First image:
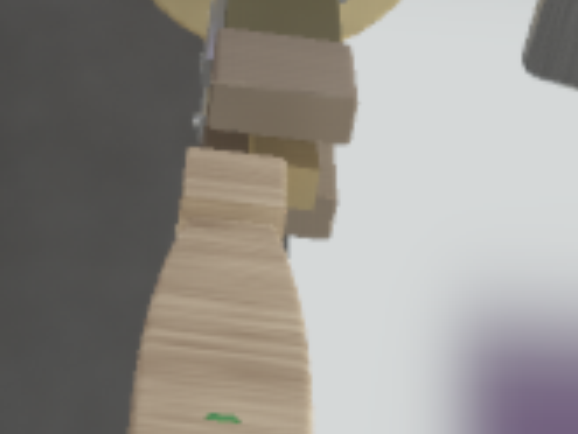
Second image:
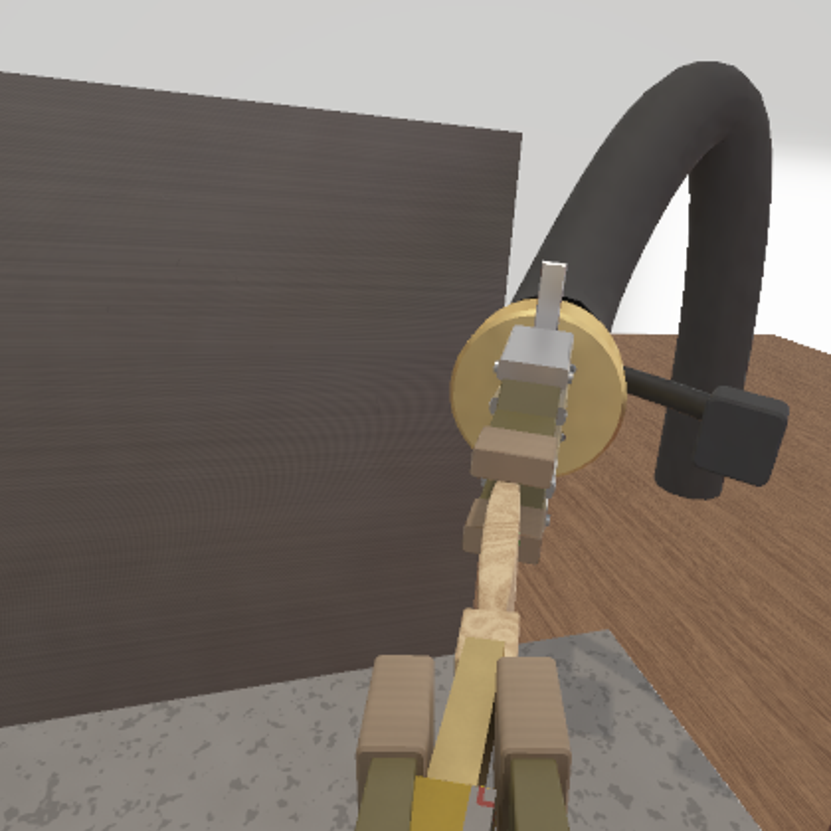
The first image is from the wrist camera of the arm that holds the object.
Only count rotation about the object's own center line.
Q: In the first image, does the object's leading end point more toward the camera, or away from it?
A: away
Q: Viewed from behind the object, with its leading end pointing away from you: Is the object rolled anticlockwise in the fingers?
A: no
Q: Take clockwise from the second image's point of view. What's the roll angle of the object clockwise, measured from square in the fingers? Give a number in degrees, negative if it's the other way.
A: -4
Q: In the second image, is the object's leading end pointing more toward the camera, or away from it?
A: toward
